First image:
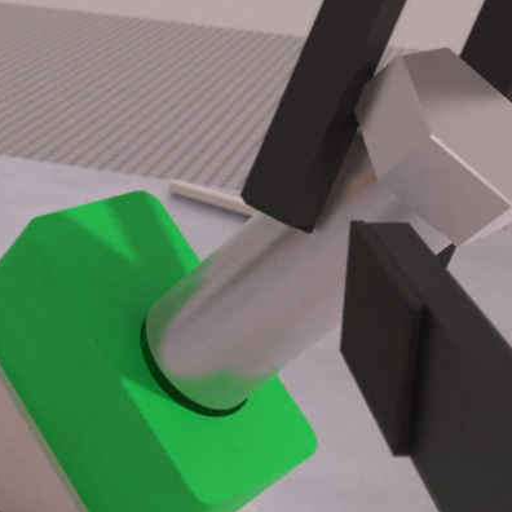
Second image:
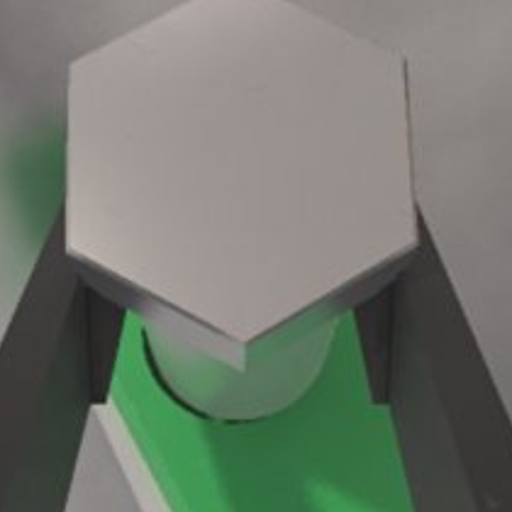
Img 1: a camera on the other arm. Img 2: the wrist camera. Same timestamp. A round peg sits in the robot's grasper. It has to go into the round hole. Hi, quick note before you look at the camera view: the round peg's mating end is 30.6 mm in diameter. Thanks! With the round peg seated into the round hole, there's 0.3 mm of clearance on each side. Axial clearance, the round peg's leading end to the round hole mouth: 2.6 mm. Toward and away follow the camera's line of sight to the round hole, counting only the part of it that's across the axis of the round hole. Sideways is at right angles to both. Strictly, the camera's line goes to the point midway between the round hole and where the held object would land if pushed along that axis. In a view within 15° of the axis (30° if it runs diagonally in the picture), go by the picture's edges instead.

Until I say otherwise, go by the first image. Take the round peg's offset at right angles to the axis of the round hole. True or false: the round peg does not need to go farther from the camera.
False

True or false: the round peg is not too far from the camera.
True

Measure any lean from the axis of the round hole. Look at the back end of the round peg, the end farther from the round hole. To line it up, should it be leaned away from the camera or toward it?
Toward it

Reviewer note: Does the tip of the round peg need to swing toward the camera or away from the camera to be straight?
The tip needs to swing 5° away from the camera.
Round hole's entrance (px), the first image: (196,358)
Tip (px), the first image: (198,351)
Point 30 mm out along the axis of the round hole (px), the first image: (271,290)
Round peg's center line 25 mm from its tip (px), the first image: (268,294)
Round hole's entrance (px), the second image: (231,334)
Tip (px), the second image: (240,331)
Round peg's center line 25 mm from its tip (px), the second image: (240,296)
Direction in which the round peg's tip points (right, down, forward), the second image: [-0.02, 0.28, 0.96]
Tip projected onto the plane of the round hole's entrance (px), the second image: (238,334)
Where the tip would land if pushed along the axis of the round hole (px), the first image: (192,357)
